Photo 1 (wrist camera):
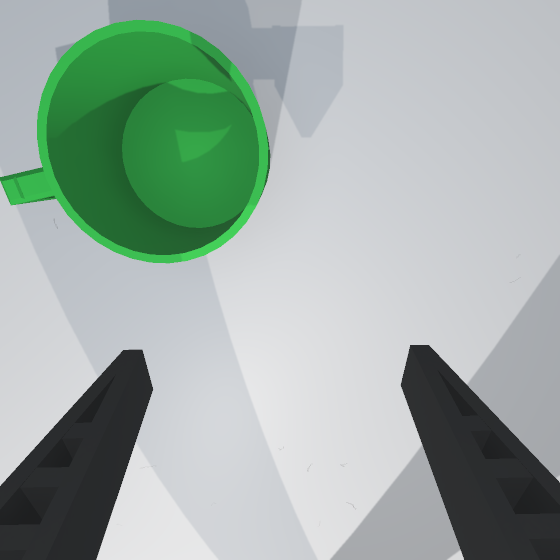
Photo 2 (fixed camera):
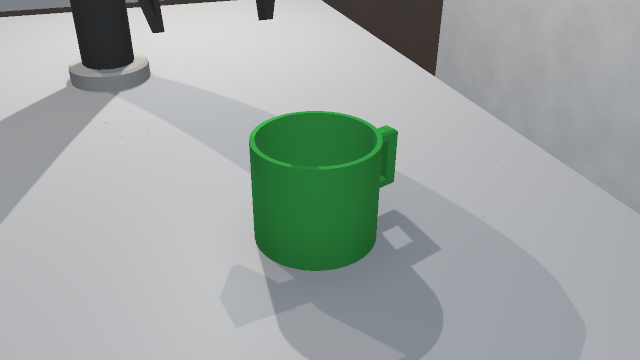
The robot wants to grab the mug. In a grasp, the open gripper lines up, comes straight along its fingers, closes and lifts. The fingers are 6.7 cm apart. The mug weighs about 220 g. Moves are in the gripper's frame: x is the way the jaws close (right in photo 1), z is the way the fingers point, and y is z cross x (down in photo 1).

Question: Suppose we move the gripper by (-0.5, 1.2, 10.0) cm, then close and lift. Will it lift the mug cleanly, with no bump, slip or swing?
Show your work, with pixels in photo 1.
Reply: Open fingertips: (199, 241) and (331, 240)
Their height above the table: 4.2 cm
Way in: a finger hits the mug at (173, 261).
Answer: No.

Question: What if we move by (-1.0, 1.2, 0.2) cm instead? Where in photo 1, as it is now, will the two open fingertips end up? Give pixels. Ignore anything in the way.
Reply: (124, 395) and (361, 391)

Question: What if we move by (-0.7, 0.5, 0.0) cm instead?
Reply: (124, 384) and (374, 380)
